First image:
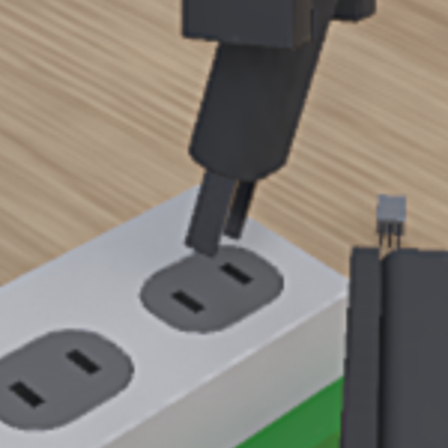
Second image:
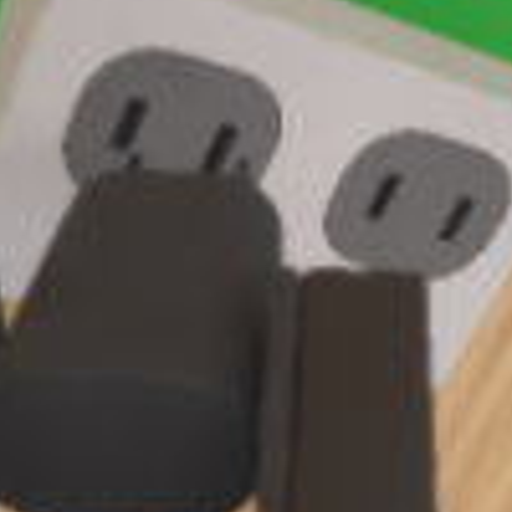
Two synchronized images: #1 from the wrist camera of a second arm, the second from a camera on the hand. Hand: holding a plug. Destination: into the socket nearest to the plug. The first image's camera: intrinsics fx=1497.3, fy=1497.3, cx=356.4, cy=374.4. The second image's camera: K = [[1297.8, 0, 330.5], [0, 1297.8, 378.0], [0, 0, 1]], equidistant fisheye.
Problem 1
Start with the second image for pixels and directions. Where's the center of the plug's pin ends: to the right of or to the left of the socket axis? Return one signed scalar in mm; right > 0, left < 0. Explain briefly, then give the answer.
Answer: Leading end at (191,178), socket at (174,137)
Gap along the axis ≈ 10.5 mm
Pushed straight in, it lands at (171,138)
Its miss has a component of 2.7 px left
Scale that way ≈ 7.95 px/mm
Offset = 2.7 / 7.95 = 0.3 mm
Answer: -0.3
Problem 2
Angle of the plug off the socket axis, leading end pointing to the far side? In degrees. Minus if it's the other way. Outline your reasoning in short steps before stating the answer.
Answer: Leading end at (191,178)
50 mm back along its center line: (128,389)
If it were straight, that would be at (323,449)
The difference has a component of 112.9 px to the near side
At about 8.43 px/mm, that's 112.9 / 8.43 = 13.4 mm
Its back end leans asin(13.4 / 50) = 16° that way, so its leading end points to the far side
Answer: 16
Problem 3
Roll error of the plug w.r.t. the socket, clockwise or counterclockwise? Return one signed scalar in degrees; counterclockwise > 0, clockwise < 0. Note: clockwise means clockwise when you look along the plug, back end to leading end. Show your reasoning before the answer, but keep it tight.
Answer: Across its leading end, its midline runs from (132,176) to (250,181)
Matched to the socket, that would run from (136,155) to (245,202)
So it's rolled about 23° counterclockwise
Answer: 23
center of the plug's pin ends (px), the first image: (212,243)
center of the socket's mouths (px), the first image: (212,287)
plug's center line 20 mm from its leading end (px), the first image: (241,146)
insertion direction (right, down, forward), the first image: [-0.05, 0.74, 0.67]
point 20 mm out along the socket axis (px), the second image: (213,218)
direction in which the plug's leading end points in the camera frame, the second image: [0.01, -0.50, 0.87]
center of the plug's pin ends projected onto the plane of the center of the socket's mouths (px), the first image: (212,286)
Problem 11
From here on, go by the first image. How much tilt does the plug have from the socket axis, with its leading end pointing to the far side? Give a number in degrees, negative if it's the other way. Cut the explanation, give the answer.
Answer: -15
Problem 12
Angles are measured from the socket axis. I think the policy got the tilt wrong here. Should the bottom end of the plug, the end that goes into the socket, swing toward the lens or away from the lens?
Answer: away
